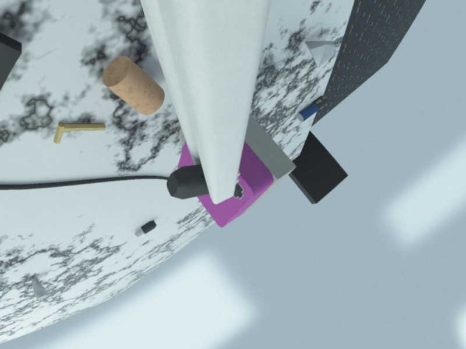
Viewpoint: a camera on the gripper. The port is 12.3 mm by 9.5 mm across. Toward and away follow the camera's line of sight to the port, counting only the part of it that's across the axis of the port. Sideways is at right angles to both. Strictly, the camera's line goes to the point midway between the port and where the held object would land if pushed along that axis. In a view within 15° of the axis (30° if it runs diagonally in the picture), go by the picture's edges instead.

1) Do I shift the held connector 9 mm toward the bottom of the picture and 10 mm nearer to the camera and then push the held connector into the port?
No. That move goes the wrong way. Swing the held connector's back end 15° toward the bottom of the picture and 9° further from the camera, pivoting on its leading end. Turn it 2° clockwise, as seen from its back end. Shift the held connector 9 mm toward the bottom of the picture and 10 mm further from the camera. Then push it straight in.
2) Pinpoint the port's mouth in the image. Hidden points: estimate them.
[236, 189]
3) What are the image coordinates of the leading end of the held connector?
[233, 175]
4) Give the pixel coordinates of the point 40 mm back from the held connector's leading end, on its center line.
[174, 184]
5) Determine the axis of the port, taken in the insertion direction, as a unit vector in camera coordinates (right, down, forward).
[0.72, -0.40, 0.57]
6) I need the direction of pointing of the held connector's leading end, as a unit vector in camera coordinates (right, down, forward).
[0.74, -0.12, 0.66]
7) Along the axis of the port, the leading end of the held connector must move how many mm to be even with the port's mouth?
3 mm
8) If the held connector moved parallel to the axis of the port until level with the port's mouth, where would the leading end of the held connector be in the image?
[236, 173]
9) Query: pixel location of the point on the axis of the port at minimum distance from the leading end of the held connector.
[232, 191]
